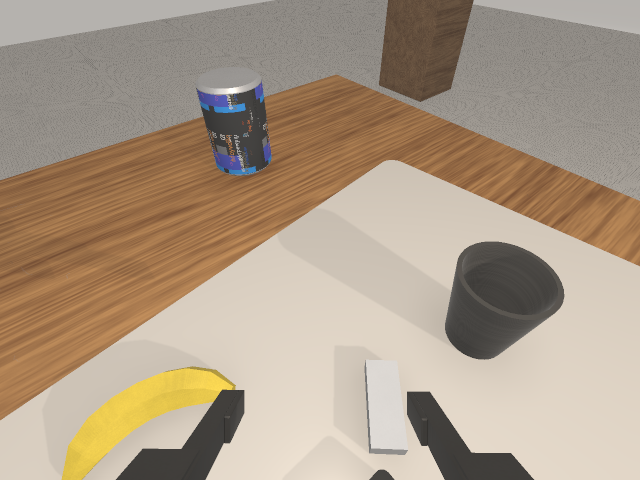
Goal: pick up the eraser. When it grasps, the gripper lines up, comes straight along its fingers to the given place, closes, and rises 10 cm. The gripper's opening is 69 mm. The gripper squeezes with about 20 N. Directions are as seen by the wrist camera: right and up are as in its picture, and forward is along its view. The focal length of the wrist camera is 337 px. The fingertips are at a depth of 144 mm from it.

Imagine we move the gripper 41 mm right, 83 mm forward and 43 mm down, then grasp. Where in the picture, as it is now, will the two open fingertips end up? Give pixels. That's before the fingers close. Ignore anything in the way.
(333, 406) and (436, 407)

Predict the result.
It's held firmly, and lifts cleanly.
